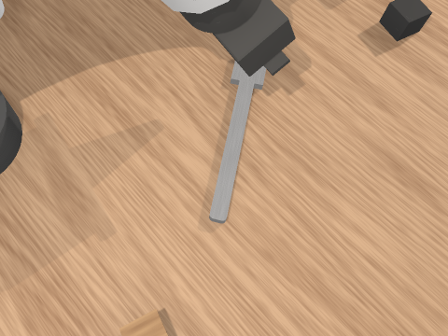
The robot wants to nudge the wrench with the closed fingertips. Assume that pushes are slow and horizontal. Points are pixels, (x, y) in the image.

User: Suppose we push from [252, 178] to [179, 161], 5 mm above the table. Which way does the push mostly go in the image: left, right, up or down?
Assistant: left

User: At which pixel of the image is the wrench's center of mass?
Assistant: [237, 123]

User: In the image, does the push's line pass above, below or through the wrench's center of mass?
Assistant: Below it

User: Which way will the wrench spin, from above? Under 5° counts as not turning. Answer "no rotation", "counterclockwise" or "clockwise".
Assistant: clockwise
